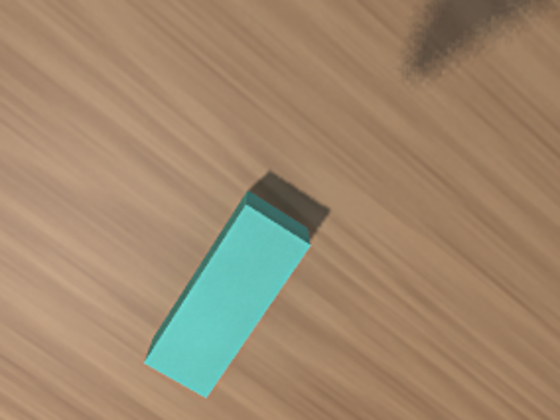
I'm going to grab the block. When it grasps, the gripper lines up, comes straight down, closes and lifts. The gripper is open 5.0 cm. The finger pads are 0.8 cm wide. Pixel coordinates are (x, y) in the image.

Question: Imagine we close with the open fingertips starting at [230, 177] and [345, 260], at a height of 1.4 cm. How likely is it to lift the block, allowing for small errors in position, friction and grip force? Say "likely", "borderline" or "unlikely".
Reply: borderline
